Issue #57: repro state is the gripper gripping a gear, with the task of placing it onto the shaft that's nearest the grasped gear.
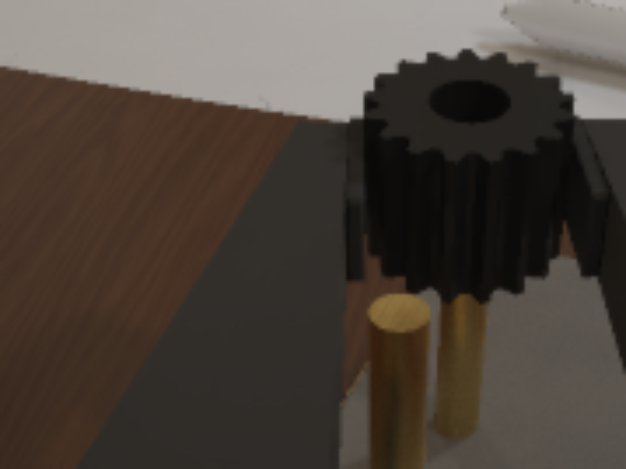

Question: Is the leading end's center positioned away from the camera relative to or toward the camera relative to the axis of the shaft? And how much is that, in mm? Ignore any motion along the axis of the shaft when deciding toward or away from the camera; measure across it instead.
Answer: 1 mm away
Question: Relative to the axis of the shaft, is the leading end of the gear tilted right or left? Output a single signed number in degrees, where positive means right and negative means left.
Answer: 0
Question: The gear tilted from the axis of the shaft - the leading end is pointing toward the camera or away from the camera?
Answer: Away
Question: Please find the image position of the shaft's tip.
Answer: [399, 312]
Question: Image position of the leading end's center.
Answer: [463, 238]
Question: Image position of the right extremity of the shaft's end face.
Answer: [430, 313]
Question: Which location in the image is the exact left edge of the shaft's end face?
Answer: [368, 311]
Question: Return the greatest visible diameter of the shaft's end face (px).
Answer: 62
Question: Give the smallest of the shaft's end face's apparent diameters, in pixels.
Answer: 38
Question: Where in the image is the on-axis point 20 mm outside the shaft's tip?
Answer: [402, 180]
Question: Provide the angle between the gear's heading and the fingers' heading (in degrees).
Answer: 85
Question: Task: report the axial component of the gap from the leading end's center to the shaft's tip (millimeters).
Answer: 11
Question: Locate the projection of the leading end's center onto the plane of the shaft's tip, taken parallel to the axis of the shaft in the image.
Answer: [459, 310]
